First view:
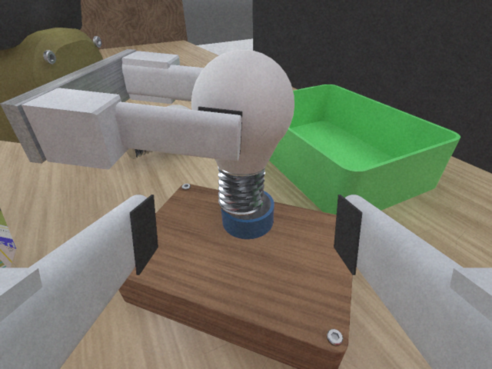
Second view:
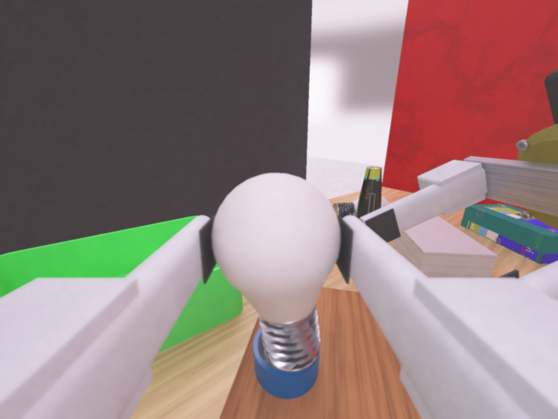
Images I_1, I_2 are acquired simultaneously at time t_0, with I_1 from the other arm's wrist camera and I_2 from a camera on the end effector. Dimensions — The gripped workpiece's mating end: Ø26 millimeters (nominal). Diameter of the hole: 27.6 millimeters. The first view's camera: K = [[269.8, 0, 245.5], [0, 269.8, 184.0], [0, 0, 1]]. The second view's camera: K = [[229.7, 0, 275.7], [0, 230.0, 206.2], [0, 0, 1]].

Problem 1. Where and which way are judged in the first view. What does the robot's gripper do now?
Tilt the gripped workpiece's back end 3.3° left and 6.7° closer to the camera, pivoting on its bottom. Move the gripped workpiece 3.8 mm right and 1.9 mm farther from the camera. Then push it straight in.
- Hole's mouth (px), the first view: (247, 203)
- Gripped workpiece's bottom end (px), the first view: (240, 203)
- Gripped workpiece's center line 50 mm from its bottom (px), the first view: (242, 118)
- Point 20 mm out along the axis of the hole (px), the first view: (246, 175)
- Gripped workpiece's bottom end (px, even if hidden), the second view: (292, 346)
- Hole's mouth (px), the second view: (286, 342)
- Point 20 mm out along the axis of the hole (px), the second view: (286, 309)
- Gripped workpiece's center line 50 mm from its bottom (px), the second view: (278, 249)
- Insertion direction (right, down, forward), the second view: [0.01, 0.95, 0.33]
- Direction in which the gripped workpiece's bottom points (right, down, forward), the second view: [0.13, 0.95, 0.29]
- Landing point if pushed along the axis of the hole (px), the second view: (292, 349)
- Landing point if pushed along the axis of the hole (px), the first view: (240, 205)
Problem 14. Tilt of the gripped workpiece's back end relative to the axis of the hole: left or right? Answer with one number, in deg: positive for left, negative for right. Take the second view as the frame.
7.3
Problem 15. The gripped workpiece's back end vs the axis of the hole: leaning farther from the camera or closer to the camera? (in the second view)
Farther
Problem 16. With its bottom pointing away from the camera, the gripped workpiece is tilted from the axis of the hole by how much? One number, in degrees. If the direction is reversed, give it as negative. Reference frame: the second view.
-1.7
